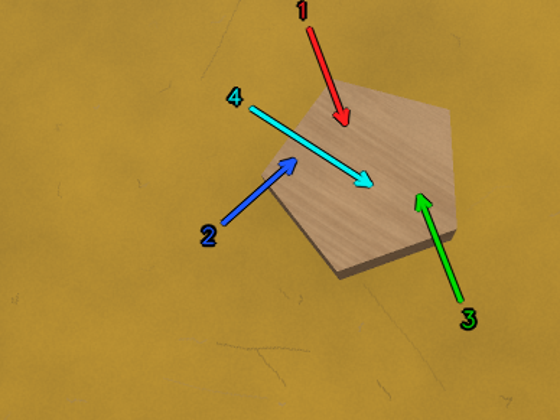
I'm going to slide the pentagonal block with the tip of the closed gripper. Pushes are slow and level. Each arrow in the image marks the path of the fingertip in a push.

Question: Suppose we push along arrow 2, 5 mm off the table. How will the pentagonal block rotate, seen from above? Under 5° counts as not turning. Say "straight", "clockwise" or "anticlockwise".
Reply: clockwise
